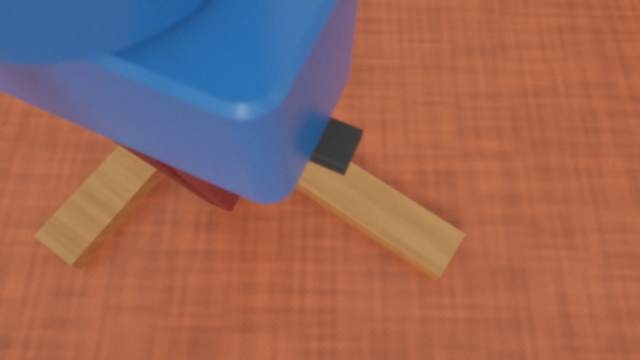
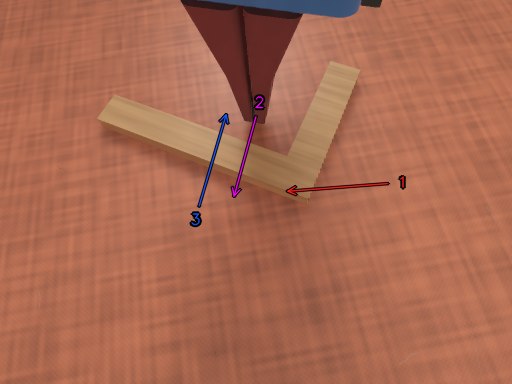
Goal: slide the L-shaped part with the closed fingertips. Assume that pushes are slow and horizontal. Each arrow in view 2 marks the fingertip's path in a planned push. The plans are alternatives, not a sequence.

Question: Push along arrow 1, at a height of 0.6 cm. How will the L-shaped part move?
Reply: It slides, and turns clockwise by about 10° (seen from above).

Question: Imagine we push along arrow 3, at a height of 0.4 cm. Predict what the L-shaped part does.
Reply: It slides, and turns clockwise by about 20° (seen from above).
